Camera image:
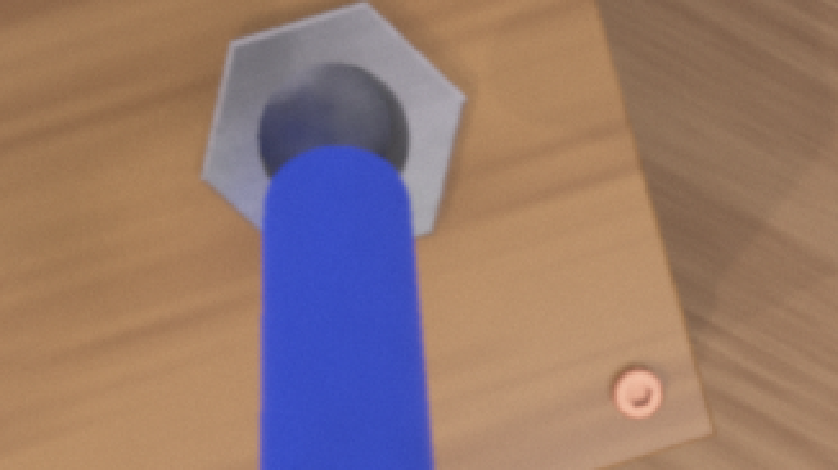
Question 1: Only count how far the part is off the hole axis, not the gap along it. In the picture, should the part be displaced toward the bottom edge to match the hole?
No
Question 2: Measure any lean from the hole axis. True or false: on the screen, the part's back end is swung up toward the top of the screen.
False
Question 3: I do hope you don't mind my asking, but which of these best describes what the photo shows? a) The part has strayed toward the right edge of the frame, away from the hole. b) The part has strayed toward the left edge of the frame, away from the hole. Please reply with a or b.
b
